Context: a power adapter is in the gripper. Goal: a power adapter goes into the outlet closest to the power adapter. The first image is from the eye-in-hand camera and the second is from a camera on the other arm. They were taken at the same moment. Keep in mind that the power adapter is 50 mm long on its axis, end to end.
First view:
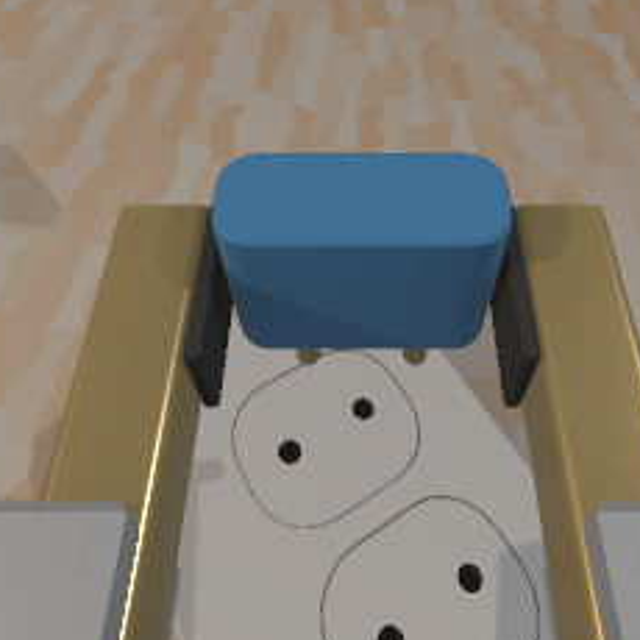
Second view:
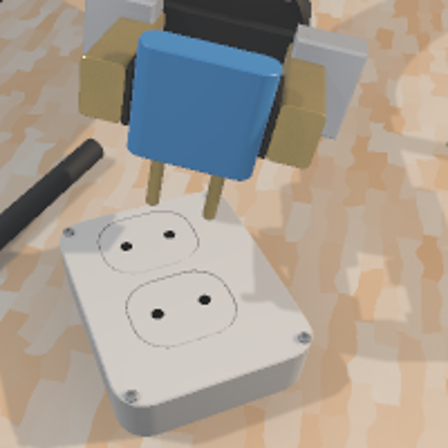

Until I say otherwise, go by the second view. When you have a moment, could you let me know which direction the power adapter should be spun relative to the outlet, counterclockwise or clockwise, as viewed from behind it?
Counterclockwise
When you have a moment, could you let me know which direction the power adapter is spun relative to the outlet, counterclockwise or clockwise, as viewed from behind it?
Clockwise
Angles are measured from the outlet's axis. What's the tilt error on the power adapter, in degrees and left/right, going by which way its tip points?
9° left
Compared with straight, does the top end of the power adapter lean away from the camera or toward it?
away
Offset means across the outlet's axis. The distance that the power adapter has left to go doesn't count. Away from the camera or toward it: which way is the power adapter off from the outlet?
away
